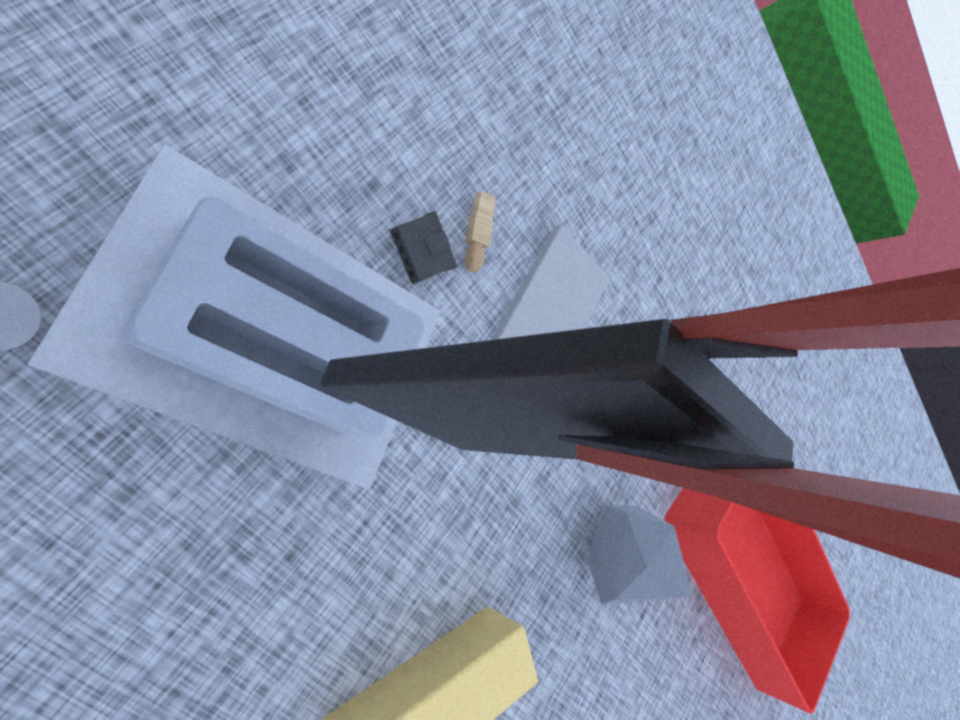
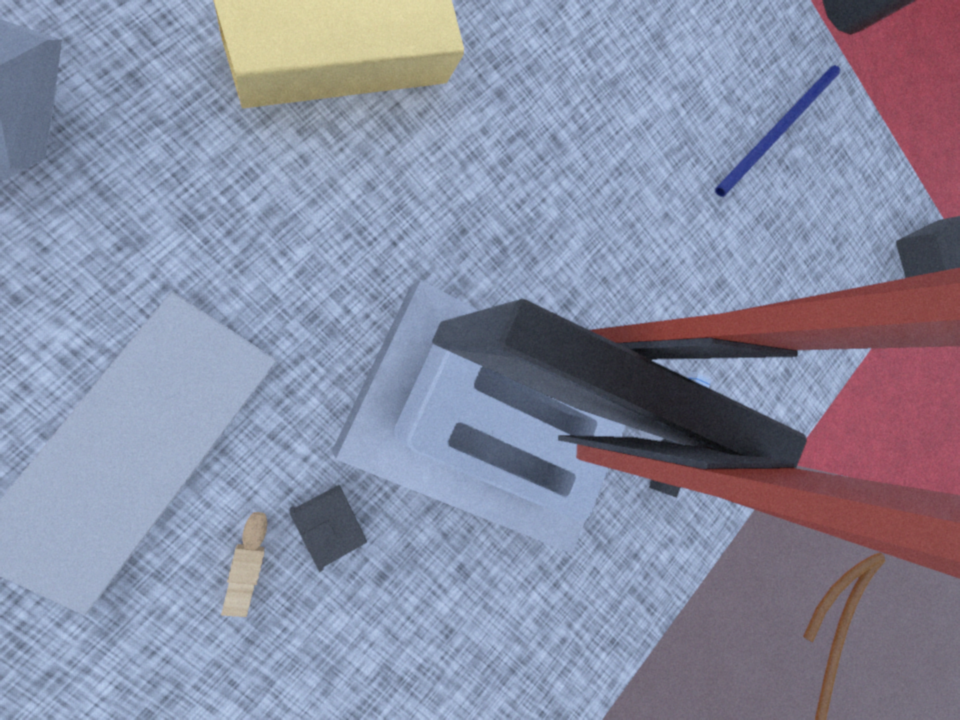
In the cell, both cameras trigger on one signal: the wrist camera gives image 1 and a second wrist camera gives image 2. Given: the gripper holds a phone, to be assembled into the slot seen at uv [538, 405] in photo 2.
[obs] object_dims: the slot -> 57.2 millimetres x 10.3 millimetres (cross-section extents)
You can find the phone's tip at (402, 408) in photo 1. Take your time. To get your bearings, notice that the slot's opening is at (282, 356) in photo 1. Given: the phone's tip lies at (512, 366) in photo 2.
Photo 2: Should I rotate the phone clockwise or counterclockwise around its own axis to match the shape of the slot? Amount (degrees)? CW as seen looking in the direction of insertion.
clockwise, 1°
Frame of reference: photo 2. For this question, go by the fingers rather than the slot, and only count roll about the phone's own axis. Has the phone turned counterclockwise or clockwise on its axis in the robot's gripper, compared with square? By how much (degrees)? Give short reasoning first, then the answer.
Across its tip, its midline runs from (507, 375) to (516, 356)
Square in the fingers, that would run from (511, 376) to (512, 355)
So it's rolled about 20° clockwise
Final answer: clockwise, 20°
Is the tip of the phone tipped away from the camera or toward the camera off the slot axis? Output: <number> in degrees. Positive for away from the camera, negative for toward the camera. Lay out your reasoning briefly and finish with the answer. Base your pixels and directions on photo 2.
Tip at (512, 366)
50 mm back along its center line: (562, 375)
If it were straight, that would be at (590, 370)
The difference has a component of 25.5 px toward the camera
At about 3.65 px/mm, that's 25.5 / 3.65 = 7.0 mm
Its tail end leans asin(7.0 / 50) = 8° that way, so its tip points away from the camera
Final answer: 8
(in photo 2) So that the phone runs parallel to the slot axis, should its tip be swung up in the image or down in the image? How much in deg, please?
down, 3°
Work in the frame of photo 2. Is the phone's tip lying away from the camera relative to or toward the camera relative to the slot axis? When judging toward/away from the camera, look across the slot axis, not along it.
toward
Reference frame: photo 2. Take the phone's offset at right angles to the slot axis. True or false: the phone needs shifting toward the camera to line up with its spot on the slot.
False
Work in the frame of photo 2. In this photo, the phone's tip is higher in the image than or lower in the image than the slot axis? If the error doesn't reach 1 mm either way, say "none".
higher
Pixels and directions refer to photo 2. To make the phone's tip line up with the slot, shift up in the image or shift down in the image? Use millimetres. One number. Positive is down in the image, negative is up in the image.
12.8
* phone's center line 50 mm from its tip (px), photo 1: (528, 409)
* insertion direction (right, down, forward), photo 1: [-0.58, 0.05, 0.81]
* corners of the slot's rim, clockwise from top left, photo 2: (483, 363), (599, 421), (590, 444), (472, 388)
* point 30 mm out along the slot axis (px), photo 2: (575, 413)
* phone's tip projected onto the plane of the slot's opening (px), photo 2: (479, 364)
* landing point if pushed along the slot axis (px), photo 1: (357, 405)
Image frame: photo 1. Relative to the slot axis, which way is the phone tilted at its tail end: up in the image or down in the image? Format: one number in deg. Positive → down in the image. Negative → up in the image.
-1
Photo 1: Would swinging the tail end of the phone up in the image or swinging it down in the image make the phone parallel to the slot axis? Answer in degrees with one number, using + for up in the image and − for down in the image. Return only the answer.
-1
